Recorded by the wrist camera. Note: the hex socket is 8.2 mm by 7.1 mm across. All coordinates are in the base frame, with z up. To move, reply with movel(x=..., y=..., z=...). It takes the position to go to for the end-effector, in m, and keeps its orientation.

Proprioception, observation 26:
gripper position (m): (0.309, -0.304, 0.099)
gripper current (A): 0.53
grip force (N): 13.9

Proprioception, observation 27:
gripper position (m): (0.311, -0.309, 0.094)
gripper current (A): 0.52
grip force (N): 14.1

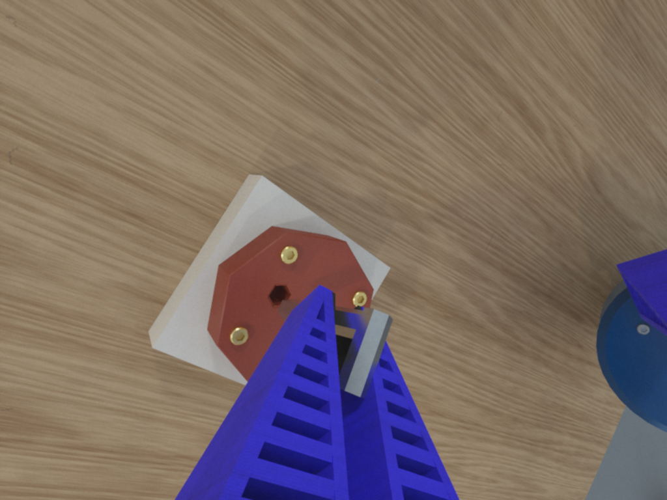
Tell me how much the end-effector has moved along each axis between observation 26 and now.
(0.002, -0.005, -0.005)
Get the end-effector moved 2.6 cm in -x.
movel(x=0.285, y=-0.309, z=0.094)
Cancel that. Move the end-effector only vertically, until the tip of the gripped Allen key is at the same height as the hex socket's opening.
movel(x=0.311, y=-0.309, z=0.085)
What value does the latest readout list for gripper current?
0.52 A
